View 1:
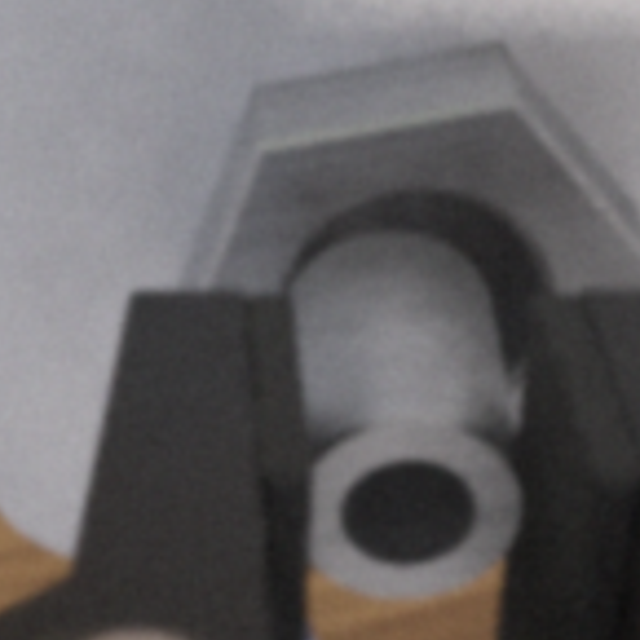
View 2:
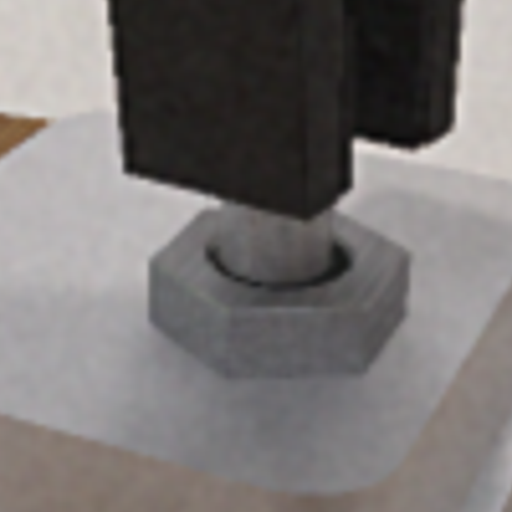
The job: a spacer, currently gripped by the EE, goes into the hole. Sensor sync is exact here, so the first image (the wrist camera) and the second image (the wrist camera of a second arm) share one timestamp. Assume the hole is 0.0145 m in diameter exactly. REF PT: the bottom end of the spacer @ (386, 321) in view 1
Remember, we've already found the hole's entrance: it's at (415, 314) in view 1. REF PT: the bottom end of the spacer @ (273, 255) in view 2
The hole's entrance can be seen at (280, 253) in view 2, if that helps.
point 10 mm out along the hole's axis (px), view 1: (433, 411)
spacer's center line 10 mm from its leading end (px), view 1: (398, 427)
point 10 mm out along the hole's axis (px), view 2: (283, 165)
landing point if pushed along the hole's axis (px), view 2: (273, 259)
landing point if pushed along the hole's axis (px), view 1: (386, 317)
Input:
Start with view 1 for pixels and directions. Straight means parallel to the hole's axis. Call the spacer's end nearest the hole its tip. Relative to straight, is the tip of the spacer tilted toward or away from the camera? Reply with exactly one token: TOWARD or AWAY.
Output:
TOWARD
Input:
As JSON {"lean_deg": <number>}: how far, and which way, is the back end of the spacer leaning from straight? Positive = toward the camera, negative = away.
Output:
{"lean_deg": -3}
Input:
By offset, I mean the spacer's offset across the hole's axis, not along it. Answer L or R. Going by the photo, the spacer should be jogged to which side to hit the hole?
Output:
R
